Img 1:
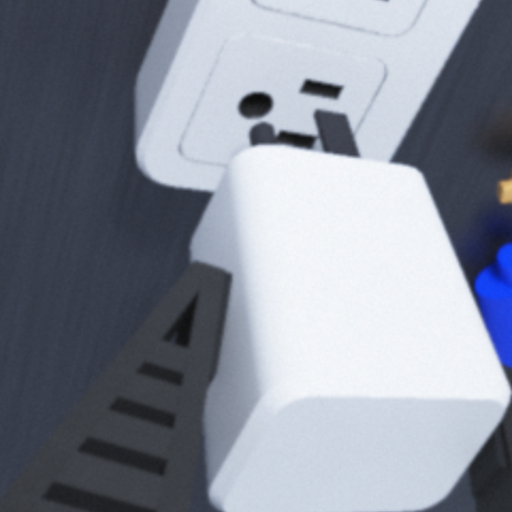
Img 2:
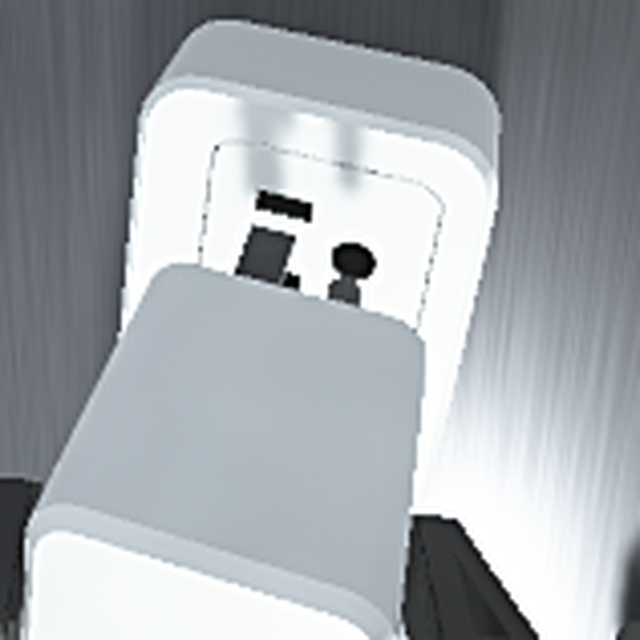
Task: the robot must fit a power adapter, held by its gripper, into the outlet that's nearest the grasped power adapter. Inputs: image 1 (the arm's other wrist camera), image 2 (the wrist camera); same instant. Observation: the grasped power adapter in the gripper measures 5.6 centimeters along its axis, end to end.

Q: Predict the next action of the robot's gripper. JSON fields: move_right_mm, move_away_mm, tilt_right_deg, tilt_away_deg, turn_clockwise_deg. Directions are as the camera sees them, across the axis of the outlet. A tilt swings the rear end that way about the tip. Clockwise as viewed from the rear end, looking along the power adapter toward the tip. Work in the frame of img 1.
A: {"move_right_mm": -0.1, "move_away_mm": -0.1, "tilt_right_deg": 0, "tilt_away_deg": 0, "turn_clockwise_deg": 0}
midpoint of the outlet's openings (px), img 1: (284, 110)
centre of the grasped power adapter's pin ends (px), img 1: (290, 134)
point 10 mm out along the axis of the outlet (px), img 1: (293, 149)
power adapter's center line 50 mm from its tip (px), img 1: (357, 411)
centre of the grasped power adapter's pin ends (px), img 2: (304, 278)
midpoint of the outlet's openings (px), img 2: (313, 251)
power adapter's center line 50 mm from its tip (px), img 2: (208, 608)
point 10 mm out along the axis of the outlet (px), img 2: (300, 296)
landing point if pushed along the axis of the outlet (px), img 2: (312, 250)
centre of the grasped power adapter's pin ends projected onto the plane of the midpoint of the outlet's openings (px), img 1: (285, 111)
